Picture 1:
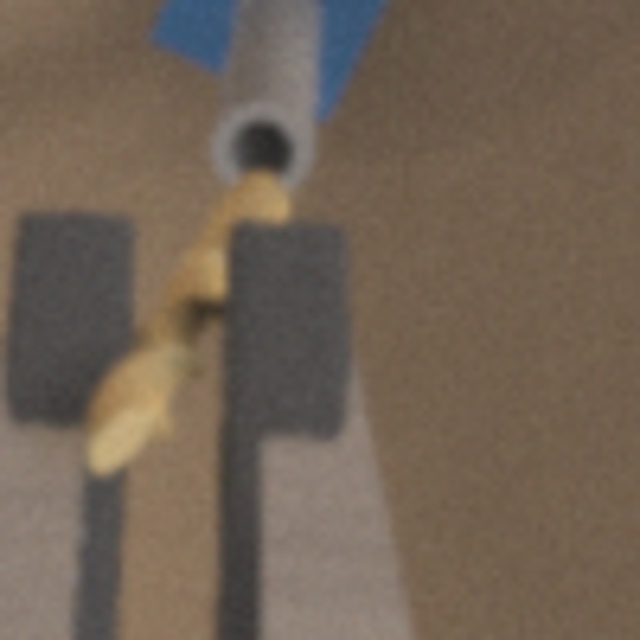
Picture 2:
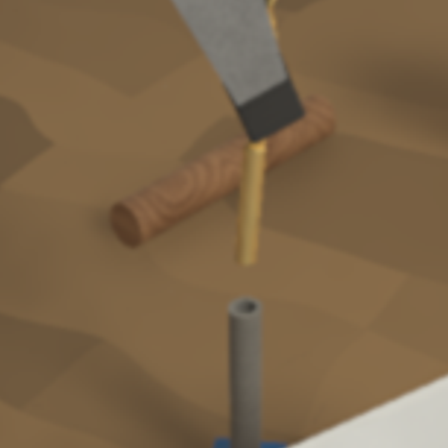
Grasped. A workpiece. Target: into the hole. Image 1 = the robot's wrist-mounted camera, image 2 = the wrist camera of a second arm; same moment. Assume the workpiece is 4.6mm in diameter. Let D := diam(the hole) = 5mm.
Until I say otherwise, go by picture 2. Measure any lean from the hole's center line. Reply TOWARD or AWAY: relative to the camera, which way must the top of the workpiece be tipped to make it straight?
TOWARD
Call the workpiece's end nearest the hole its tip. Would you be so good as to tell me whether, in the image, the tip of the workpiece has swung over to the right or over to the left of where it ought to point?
It has swung 5° over to the left.
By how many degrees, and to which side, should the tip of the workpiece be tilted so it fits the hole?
5° to the right
